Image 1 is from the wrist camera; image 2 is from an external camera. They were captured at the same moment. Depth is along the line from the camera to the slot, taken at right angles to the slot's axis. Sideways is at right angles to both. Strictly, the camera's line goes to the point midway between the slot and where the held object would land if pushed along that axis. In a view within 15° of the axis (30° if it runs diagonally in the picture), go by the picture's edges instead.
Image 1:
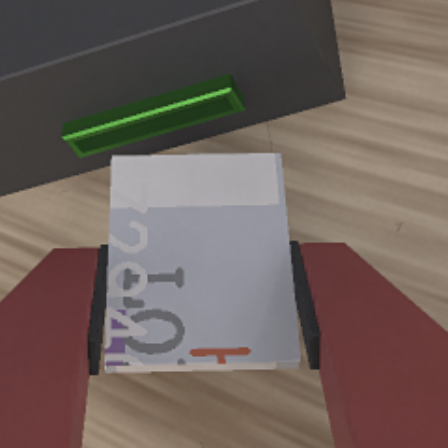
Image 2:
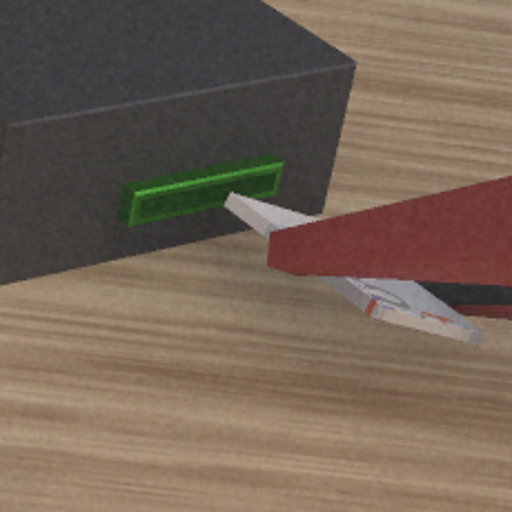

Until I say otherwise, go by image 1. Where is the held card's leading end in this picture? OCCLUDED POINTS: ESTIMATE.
[196, 157]
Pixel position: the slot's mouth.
[152, 125]
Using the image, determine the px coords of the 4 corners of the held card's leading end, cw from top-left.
[111, 155], [280, 151], [279, 160], [112, 164]
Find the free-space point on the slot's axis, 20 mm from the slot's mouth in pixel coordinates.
[152, 240]
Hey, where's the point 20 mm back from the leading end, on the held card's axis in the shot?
[200, 281]
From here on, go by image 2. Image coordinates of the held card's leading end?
[279, 214]
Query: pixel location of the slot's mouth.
[208, 195]
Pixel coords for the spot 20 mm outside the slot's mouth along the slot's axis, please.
[297, 262]
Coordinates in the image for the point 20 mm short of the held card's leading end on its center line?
[372, 282]
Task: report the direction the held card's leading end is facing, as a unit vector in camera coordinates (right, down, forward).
[-0.56, -0.45, 0.70]
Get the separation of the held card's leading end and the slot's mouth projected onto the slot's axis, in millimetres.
8.0
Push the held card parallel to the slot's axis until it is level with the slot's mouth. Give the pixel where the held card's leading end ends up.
[245, 188]
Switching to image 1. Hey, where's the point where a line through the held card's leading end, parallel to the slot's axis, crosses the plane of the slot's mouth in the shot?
[194, 114]
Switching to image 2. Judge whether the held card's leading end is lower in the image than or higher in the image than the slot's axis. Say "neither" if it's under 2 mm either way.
Higher
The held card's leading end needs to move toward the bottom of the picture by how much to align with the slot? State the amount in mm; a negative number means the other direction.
3.9
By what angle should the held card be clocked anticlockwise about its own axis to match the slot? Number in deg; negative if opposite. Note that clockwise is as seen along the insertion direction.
23
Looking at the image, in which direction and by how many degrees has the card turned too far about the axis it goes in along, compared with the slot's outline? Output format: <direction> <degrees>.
clockwise 23
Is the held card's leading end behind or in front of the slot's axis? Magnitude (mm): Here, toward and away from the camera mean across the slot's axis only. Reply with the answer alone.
5.6 mm behind
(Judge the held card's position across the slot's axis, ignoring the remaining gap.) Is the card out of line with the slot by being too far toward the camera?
No
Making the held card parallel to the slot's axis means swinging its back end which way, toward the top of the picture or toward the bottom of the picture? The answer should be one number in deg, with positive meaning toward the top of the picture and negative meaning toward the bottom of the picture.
0
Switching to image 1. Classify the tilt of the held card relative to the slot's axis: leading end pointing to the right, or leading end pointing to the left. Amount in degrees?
0 deg
